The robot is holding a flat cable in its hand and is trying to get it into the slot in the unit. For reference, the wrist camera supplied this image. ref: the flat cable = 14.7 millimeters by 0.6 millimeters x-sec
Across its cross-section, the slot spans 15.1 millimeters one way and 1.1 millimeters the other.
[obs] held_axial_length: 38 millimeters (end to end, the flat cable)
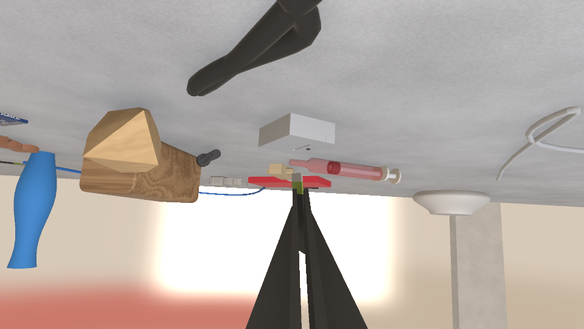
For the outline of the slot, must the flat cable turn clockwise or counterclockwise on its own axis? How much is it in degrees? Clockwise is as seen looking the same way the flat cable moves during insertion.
13 deg clockwise
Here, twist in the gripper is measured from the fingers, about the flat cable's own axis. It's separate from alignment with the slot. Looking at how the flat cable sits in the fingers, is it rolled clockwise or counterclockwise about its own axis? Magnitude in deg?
18 deg clockwise
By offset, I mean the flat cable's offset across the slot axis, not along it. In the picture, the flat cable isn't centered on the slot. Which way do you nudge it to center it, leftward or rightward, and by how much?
Rightward, 2 mm
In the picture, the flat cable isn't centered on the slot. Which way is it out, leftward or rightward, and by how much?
Leftward, 2 mm
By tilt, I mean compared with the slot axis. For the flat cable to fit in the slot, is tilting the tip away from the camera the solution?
Yes
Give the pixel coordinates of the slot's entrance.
[301, 147]
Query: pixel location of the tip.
[296, 173]
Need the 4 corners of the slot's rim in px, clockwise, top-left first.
[293, 150], [309, 144], [311, 145], [294, 150]
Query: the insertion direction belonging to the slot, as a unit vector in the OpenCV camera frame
[0.05, -0.98, 0.18]
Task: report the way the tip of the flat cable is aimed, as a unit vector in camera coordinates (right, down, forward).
[-0.05, -1.00, 0.03]
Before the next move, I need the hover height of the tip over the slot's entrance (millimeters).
12
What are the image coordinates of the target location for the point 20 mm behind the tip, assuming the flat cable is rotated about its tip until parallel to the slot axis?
[294, 214]
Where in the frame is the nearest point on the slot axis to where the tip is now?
[300, 172]
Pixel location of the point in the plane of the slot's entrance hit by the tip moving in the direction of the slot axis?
[297, 148]
